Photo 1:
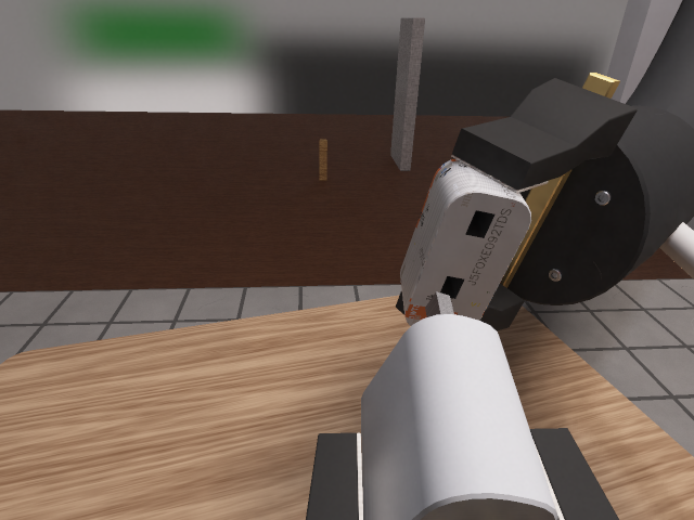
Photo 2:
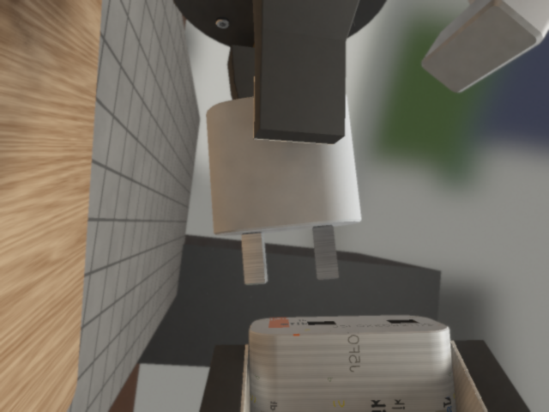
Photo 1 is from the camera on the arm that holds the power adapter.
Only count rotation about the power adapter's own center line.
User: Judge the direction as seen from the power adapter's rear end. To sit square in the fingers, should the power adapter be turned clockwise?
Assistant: no
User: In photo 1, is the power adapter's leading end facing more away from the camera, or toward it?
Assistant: away
